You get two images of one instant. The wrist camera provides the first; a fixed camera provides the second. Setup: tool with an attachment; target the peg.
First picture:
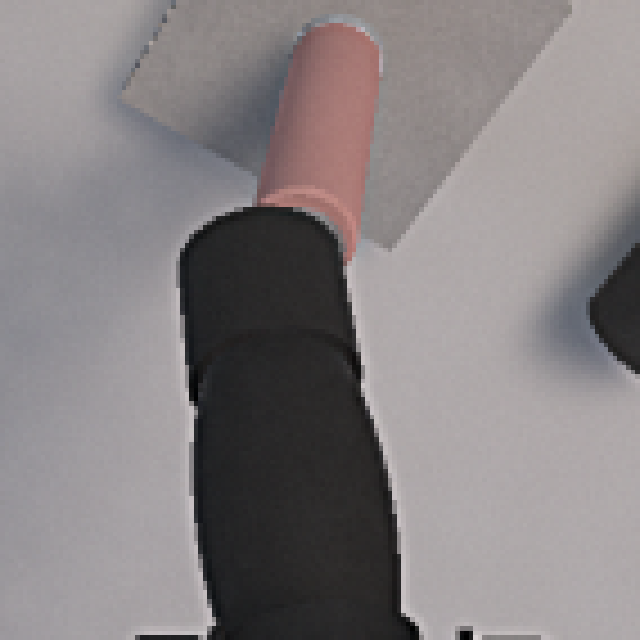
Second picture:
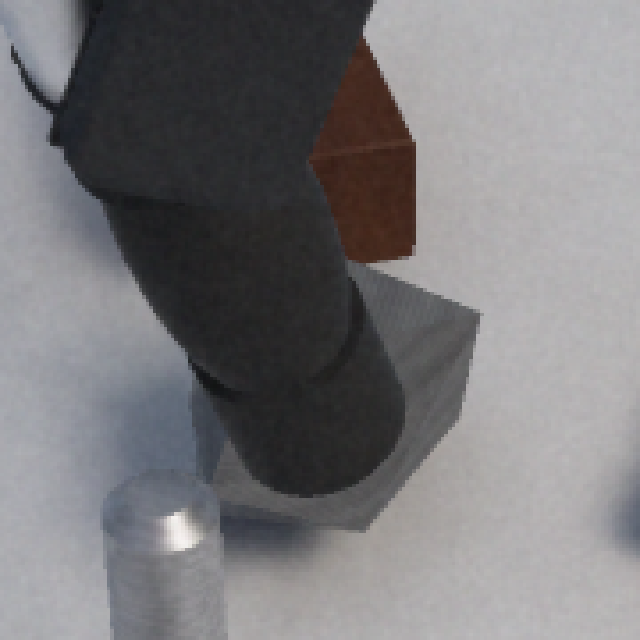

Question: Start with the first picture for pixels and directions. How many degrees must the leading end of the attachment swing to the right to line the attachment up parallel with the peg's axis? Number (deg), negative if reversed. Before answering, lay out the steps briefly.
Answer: Leading end at (259,262)
30 mm back along its center line: (301,562)
If it were straight, that would be at (209,484)
The difference has a component of 106.7 px to the right
At about 14.13 px/mm, that's 106.7 / 14.13 = 7.6 mm
Its back end leans asin(7.6 / 30) = 15° that way, so its leading end points to the left
So: 15
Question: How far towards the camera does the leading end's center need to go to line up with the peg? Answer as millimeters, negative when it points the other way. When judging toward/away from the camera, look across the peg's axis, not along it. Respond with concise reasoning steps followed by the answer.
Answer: The first picture: leading end at (259,262), peg at (279,359)
The second picture: leading end at (321,422), peg at (159,493)
Let g be the gap along the axis, d the offset away from the first picture's camera, and s the offset to the right in the first picture
s ≈ -3.4 mm
In the first picture it looks -7.7 mm out along the axis: 0.57 g + 0.82 d + 0.02 s = -7.7
In the second picture it looks 13.0 mm across the axis (right is positive): -0.99 d - 0.16 s = 13.0
Solving: g = 4.7 mm, d = -12.6 mm
So: -12.6
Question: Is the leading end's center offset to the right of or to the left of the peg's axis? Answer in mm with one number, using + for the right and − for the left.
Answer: -3.4
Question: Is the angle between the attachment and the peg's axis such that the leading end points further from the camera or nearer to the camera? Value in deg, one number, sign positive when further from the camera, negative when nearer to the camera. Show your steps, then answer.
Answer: Leading end at (259,262)
30 mm back along its center line: (301,562)
If it were straight, that would be at (209,484)
The difference has a component of 75.5 px further from the camera
At about 10.72 px/mm, that's 75.5 / 10.72 = 7.0 mm
Its back end leans asin(7.0 / 30) = 13° that way, so its leading end points nearer to the camera
So: -13
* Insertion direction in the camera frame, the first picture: [0.00, -0.58, 0.81]
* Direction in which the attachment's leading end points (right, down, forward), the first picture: [-0.19, -0.78, 0.60]
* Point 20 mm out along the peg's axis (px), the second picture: (144,296)
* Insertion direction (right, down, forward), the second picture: [0.02, 0.81, 0.58]
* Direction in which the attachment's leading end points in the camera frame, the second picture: [0.26, 0.62, 0.74]
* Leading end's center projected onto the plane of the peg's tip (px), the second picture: (322,468)
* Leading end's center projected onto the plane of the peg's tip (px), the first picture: (266,233)
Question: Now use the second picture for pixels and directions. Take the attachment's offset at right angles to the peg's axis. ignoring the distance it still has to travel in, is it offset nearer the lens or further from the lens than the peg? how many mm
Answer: further from the lens, 1.9 mm
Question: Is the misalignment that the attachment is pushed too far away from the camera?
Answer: Yes
